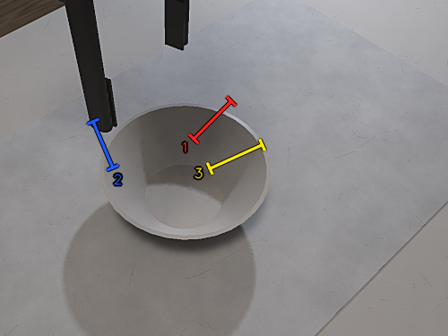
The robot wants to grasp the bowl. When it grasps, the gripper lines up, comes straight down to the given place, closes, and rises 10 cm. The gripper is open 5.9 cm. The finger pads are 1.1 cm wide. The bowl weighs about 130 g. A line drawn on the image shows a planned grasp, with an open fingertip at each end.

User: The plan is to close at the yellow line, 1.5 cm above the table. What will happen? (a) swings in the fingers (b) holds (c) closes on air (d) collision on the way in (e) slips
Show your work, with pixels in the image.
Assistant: Open fingertips: (209, 168) and (262, 144)
Way in: clear.
The fingers overlap it by 3.5 cm from their tips.
Width at the pads: 2.8 cm
Once gripped, the pads press on it about 20° from head-on.
Weight: about 130 g
Center of mass: (184, 184), 5.8 cm horizontally from the middle of where it's gripped
That's more twist than the pads can resist.
Answer: a
